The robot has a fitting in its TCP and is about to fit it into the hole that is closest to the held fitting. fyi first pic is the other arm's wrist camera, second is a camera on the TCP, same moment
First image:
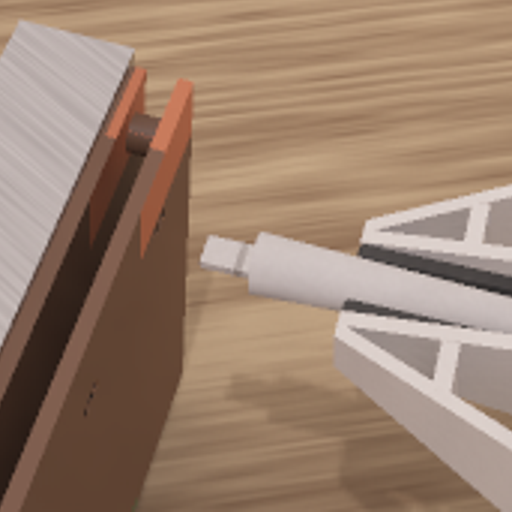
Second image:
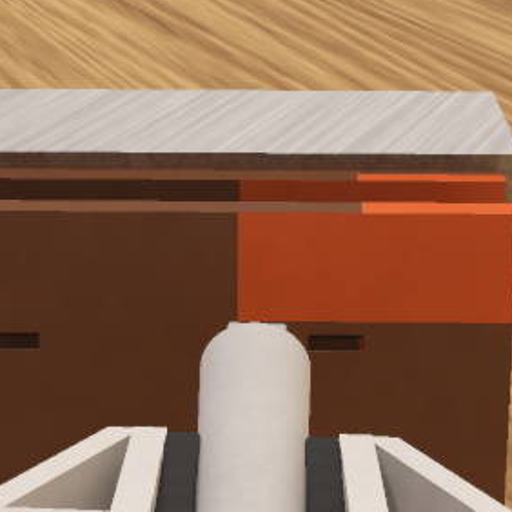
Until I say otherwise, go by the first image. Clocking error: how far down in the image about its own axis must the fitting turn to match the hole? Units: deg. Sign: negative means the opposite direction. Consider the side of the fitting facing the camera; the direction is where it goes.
1.8
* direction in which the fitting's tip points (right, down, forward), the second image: [0.01, -0.17, 0.99]
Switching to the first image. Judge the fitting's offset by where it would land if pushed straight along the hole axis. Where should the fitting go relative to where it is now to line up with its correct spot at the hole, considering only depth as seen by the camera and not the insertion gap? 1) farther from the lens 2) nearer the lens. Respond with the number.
1
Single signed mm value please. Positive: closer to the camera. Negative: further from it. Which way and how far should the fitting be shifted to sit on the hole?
-7.7
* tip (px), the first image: (204, 251)
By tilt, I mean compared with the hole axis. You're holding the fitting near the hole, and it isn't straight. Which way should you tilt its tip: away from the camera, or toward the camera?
toward
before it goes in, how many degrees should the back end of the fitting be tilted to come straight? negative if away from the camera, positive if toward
-3.7°
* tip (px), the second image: (256, 329)
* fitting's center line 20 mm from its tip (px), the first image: (375, 290)
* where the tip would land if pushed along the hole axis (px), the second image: (258, 281)
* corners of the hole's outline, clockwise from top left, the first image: (164, 206), (164, 213), (153, 241), (153, 234)
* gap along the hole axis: 7.3 mm
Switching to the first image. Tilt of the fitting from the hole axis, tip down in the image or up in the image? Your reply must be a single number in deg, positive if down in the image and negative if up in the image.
2.9
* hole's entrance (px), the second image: (335, 343)
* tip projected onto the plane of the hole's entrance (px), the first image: (144, 234)
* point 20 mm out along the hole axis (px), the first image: (320, 269)
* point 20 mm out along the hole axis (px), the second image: (348, 505)
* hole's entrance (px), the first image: (159, 223)
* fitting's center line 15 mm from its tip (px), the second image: (253, 435)
